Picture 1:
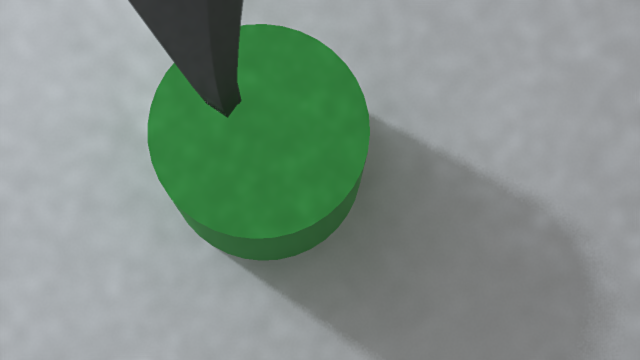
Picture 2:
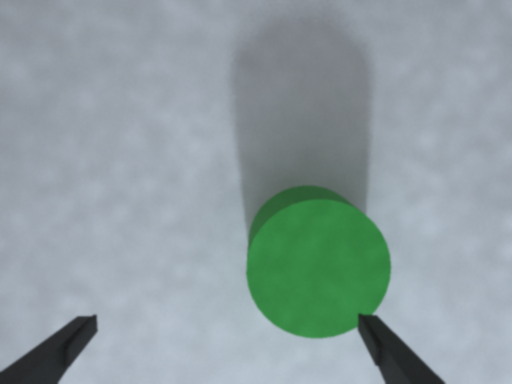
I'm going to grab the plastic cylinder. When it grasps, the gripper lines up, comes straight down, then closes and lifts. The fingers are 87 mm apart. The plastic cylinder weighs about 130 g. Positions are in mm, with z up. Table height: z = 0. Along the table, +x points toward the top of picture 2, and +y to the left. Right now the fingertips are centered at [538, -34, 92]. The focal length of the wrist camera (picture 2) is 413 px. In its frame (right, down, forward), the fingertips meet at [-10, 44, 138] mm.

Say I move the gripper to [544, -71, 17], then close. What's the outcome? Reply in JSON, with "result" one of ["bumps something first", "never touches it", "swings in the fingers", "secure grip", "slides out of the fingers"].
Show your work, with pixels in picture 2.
Open fingertips: [226, 244] and [395, 243]
Their height above the table: 17 mm
Way in: clear.
The fingers overlap it by 29 mm from their tips.
Width at the pads: 64 mm
Once gripped, the pads press on it about 5° from head-on.
Weight: about 130 g
Center of mass: [311, 255], 5 mm horizontally from the middle of where it's gripped
The pads can hold that.
Answer: {"result": "secure grip"}

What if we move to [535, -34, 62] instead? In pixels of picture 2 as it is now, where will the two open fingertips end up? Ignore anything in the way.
[126, 294] and [339, 293]

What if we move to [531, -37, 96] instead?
[105, 346] and [369, 345]

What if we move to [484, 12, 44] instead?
[46, 383] and [231, 382]

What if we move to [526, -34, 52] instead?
[134, 306] and [334, 305]
